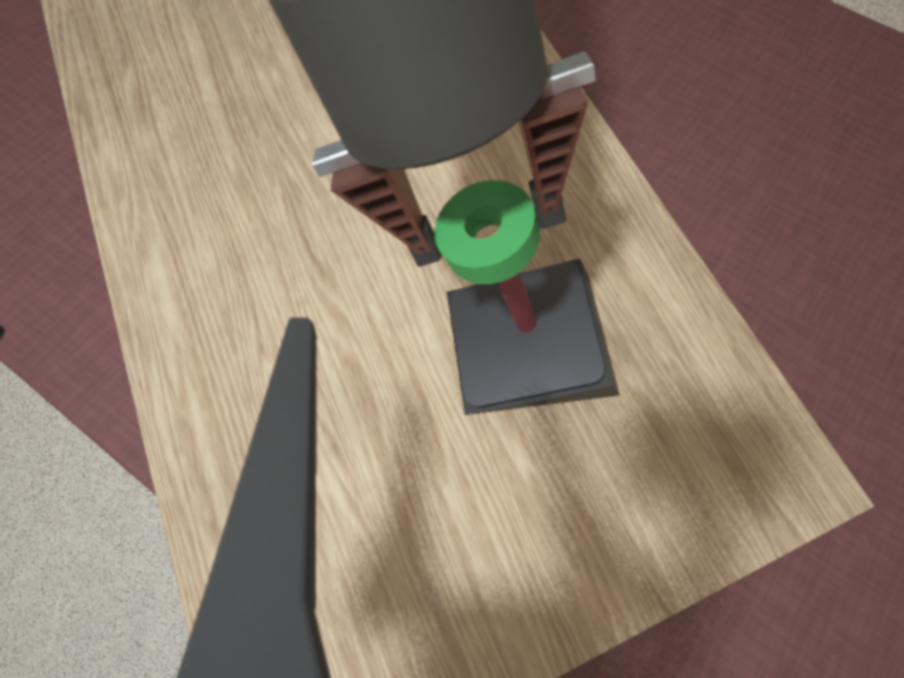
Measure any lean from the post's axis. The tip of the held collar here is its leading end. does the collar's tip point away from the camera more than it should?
no
